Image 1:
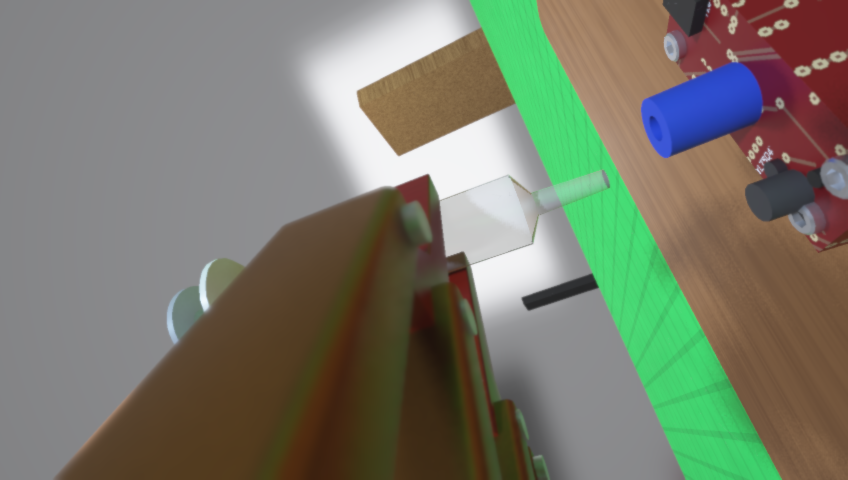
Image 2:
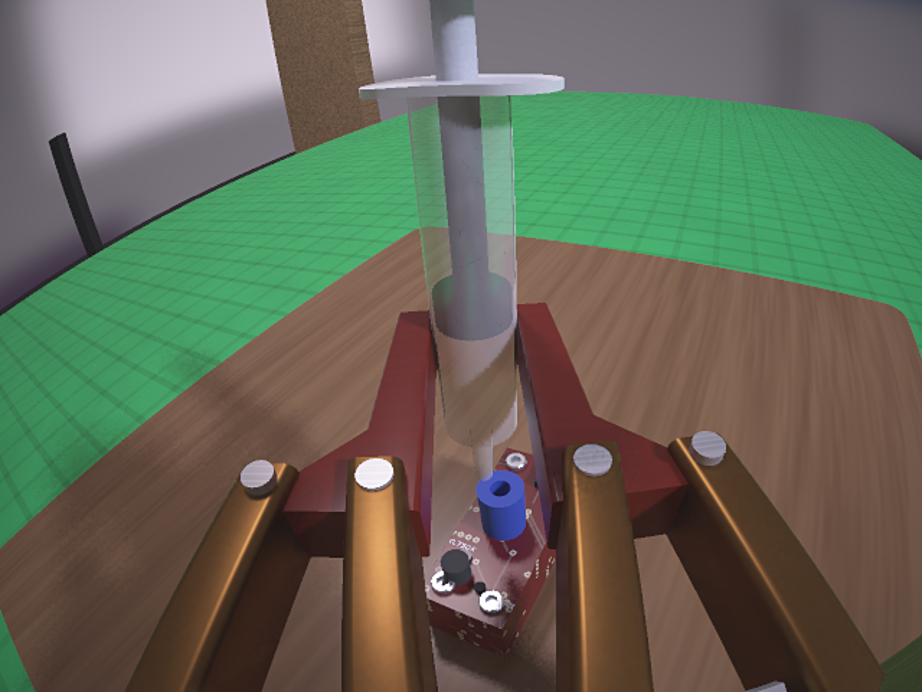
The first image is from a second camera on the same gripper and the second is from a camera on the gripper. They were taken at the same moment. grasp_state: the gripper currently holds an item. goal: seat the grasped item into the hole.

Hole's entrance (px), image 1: [655, 128]
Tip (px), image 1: [605, 179]
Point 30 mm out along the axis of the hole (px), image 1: [511, 187]
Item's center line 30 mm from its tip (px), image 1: [464, 229]
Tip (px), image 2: [483, 474]
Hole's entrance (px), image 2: [500, 488]
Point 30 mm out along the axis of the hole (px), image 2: [490, 402]
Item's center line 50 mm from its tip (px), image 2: [471, 283]
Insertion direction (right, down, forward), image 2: [0.11, 0.83, 0.55]
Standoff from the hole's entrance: 12 mm
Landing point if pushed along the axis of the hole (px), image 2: [488, 505]
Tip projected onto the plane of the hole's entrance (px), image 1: [670, 153]
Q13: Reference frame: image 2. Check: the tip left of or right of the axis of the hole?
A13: Left
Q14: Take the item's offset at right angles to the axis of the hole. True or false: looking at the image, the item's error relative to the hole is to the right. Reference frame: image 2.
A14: False
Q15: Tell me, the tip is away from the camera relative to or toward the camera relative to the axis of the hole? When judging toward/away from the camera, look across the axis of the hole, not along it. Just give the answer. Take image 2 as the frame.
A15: Toward
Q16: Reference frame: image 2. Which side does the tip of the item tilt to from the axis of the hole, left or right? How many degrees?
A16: Left, 3°
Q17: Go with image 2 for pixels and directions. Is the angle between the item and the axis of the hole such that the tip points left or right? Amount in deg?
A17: Left, 3°
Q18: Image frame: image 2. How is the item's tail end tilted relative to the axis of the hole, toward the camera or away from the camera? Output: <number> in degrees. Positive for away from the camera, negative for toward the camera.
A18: -1
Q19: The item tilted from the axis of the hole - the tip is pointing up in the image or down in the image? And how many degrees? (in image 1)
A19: Down, 2°
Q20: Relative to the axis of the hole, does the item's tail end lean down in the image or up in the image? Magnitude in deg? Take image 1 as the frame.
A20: Up, 2°
